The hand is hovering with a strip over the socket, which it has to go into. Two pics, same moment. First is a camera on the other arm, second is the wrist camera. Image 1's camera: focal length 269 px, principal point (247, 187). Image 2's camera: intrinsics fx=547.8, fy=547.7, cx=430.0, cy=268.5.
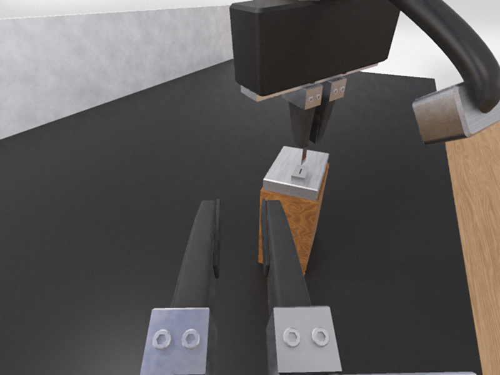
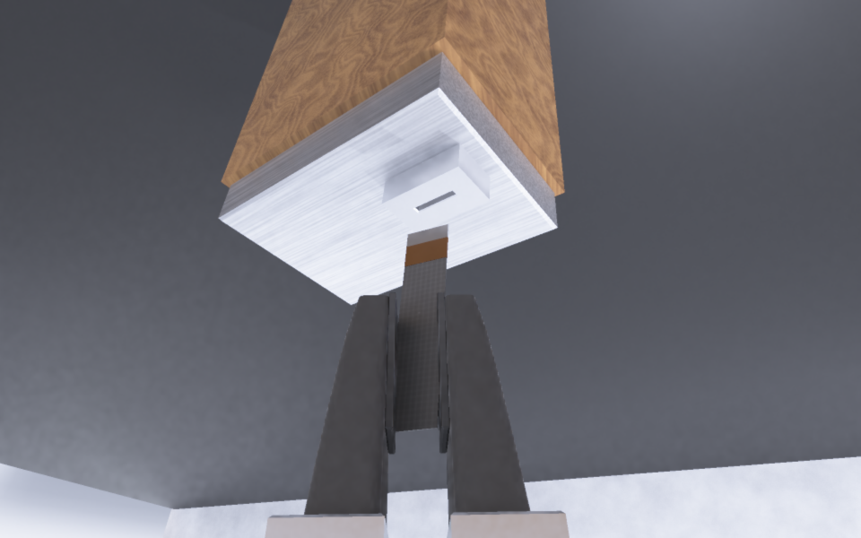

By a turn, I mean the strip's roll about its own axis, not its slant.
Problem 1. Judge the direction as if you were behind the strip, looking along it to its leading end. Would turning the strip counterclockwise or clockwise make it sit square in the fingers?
Clockwise
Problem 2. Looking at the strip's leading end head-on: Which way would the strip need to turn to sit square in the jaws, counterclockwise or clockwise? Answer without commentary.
Counterclockwise
